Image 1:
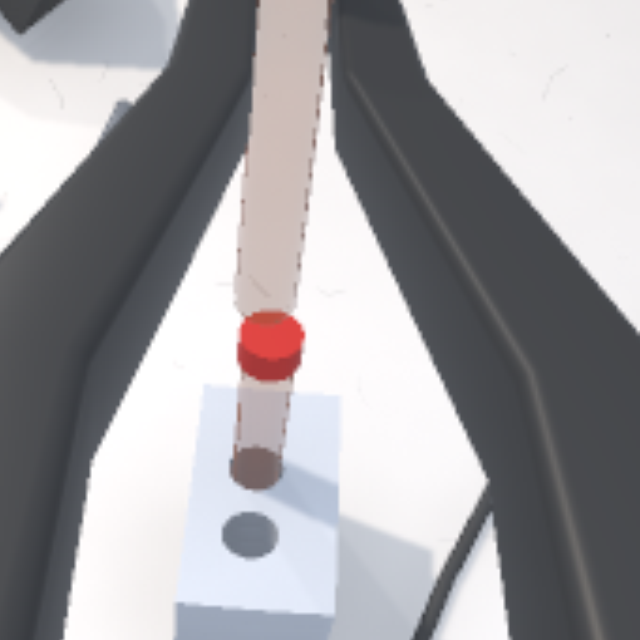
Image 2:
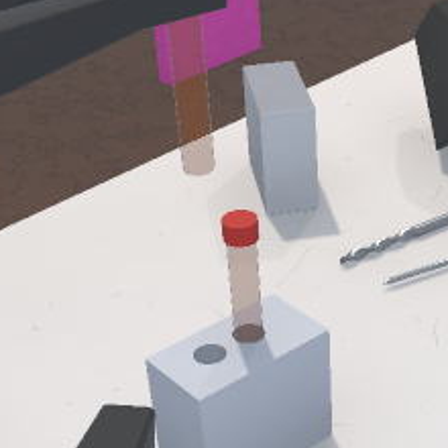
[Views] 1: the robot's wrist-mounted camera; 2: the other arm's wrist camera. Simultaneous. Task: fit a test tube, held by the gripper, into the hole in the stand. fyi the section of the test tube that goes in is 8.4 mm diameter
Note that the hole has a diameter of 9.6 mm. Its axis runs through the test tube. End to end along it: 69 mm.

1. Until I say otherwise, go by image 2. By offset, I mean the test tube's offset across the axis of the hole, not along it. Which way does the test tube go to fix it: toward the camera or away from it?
Toward the camera, 4 mm.
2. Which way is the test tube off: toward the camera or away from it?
Away from the camera, 4 mm.
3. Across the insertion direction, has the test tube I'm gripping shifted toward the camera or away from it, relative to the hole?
It has shifted away from the camera.
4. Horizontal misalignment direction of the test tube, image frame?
right
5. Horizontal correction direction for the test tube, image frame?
left
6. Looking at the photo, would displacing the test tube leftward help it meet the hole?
Yes
